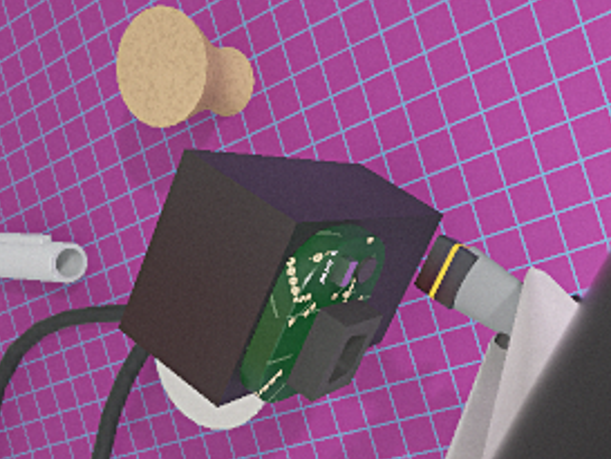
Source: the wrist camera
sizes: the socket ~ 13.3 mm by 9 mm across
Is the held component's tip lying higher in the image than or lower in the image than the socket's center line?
higher
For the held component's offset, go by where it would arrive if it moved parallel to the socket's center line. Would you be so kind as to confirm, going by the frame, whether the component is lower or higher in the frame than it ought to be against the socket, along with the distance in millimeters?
Higher, 29 mm
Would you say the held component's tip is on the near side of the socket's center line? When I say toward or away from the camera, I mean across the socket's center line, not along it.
yes
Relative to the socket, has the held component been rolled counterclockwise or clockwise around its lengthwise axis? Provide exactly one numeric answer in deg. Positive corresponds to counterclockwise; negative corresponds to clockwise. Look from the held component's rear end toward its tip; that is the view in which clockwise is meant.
0
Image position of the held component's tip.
[434, 258]
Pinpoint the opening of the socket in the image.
[348, 357]
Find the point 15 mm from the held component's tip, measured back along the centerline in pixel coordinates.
[490, 295]
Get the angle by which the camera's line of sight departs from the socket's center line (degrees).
69 degrees
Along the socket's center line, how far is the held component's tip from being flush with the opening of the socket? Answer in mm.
8 mm
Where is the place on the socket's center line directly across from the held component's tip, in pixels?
[375, 376]
